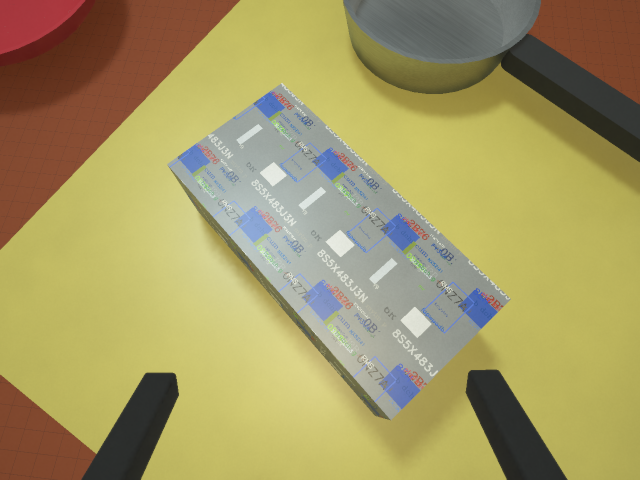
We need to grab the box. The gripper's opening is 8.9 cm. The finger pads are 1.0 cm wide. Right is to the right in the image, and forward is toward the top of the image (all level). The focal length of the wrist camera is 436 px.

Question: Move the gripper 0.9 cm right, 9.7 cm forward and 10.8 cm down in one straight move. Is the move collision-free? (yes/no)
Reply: no

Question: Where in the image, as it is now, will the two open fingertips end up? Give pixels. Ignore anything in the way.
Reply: [264, 225] and [408, 224]
